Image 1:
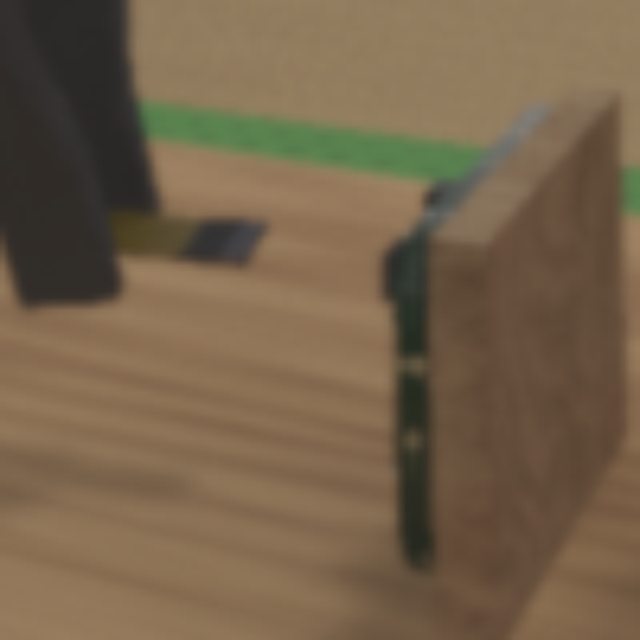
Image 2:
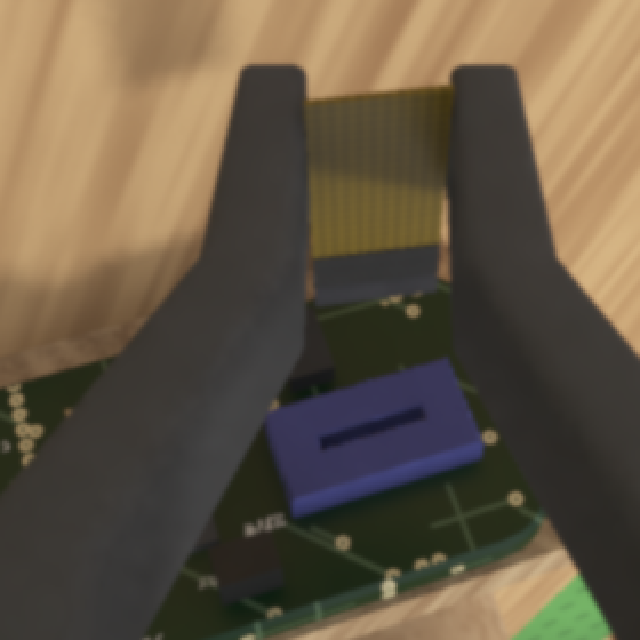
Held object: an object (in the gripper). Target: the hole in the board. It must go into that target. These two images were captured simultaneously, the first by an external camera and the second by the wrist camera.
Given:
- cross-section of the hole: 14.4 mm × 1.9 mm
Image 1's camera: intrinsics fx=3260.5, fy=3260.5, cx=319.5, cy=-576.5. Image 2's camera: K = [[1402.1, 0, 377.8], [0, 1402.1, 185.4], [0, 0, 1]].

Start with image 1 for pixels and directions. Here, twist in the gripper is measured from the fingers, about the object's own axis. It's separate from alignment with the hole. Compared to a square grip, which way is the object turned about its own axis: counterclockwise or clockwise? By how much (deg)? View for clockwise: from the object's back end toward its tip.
Counterclockwise, 8°

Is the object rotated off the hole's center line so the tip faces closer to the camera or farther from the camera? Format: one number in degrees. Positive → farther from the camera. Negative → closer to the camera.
1

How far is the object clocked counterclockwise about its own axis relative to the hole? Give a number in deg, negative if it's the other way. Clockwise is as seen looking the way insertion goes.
-11

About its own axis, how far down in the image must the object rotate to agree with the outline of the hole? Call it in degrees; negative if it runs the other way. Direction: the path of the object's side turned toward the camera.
-11

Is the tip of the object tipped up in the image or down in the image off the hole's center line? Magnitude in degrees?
Down, 1°

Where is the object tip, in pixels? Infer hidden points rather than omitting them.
[257, 243]

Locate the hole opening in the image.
[475, 254]

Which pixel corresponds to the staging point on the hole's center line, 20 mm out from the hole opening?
[343, 248]

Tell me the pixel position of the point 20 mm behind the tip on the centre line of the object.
[129, 234]

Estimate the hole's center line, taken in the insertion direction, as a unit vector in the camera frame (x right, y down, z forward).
[0.96, -0.02, -0.27]

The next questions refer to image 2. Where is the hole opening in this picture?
[372, 426]

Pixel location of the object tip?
[375, 294]

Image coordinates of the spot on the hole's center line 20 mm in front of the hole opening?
[374, 352]

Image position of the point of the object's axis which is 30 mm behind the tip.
[378, 136]

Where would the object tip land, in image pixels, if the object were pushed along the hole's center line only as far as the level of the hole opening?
[372, 426]

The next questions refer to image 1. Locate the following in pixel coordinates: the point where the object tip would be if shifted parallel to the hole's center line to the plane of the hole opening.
[475, 254]

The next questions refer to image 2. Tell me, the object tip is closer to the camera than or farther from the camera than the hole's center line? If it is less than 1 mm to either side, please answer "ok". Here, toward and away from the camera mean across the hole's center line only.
ok

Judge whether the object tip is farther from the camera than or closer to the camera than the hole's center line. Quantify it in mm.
0.0 mm
